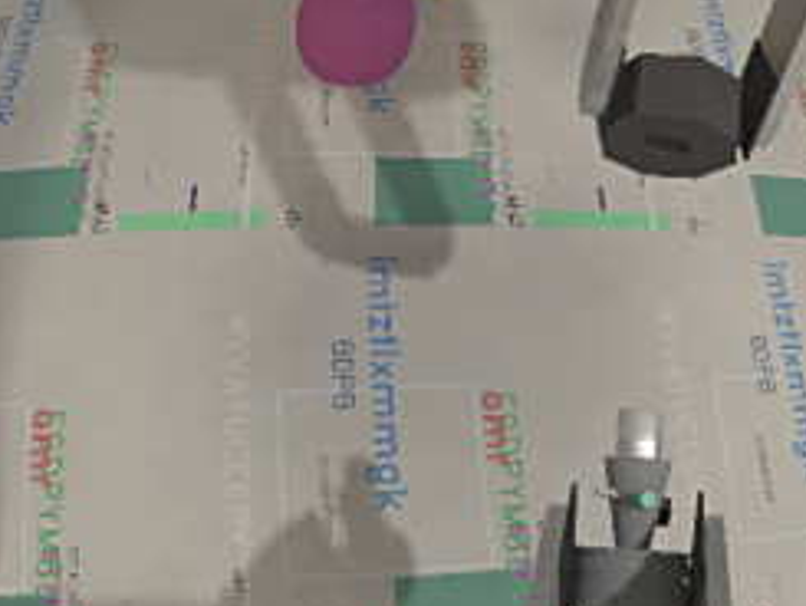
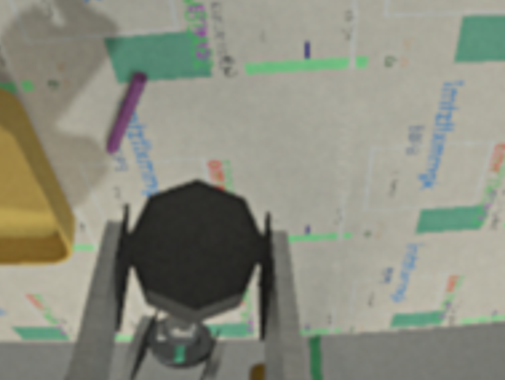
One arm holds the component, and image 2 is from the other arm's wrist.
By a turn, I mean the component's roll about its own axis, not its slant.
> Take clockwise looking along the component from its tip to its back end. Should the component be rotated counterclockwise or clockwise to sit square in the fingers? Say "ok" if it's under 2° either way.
Clockwise
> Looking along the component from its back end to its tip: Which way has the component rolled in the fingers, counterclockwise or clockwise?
Clockwise
